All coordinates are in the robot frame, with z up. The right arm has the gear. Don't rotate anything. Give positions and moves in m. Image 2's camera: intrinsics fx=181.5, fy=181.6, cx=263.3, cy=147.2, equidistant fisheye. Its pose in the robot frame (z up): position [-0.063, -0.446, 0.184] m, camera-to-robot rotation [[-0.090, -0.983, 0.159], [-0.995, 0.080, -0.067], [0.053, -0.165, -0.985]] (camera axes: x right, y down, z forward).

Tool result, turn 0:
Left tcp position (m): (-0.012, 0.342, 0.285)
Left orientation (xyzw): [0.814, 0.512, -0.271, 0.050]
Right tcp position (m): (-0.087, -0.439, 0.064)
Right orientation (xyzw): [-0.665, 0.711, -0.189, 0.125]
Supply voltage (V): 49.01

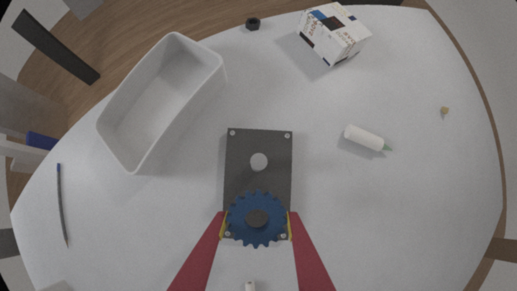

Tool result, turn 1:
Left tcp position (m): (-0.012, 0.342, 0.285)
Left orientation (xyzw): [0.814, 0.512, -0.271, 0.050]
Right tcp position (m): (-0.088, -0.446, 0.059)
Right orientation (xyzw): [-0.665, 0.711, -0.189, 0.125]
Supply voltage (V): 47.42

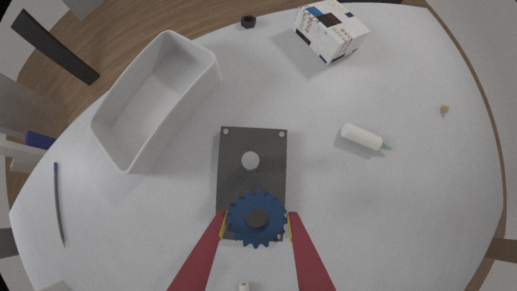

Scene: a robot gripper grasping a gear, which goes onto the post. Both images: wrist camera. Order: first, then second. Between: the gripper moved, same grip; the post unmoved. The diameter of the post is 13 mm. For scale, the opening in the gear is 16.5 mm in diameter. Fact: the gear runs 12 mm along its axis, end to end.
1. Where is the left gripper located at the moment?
(-0.012, 0.342, 0.285)
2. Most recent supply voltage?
47.42 V
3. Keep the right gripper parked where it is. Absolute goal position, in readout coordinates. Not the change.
(-0.088, -0.446, 0.059)
